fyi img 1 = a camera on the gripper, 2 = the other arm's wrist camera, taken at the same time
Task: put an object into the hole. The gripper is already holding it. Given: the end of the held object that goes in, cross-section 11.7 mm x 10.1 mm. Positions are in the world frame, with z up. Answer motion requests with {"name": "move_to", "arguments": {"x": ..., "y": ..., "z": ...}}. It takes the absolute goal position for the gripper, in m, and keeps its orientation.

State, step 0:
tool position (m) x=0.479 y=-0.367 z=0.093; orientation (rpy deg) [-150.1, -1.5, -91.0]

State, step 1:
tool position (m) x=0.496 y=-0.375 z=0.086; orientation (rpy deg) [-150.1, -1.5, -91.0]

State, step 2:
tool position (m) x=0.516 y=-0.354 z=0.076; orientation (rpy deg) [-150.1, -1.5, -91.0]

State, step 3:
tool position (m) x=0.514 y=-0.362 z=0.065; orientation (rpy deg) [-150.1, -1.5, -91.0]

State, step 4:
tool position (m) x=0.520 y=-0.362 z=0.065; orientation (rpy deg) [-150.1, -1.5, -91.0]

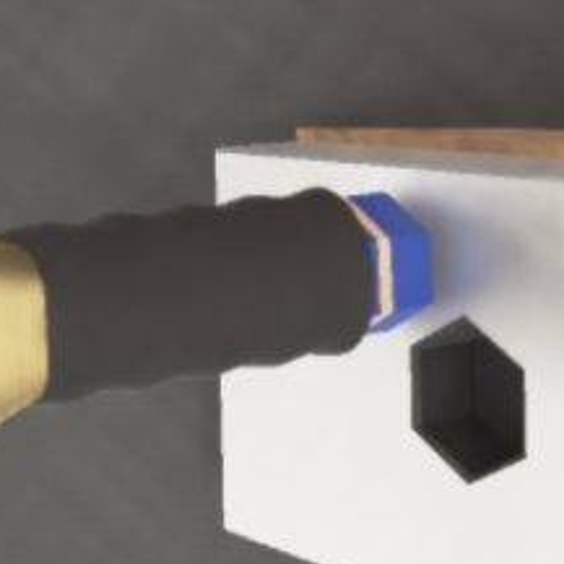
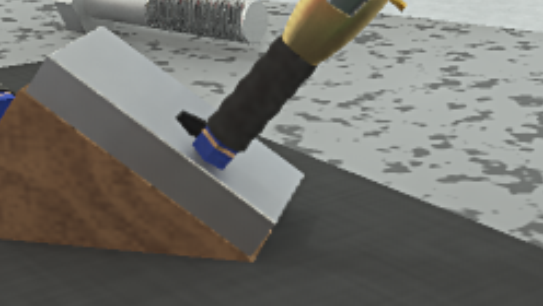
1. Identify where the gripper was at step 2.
x=0.516 y=-0.354 z=0.076

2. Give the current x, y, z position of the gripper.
x=0.520 y=-0.362 z=0.065

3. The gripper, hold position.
{"name": "move_to", "arguments": {"x": 0.520, "y": -0.362, "z": 0.065}}
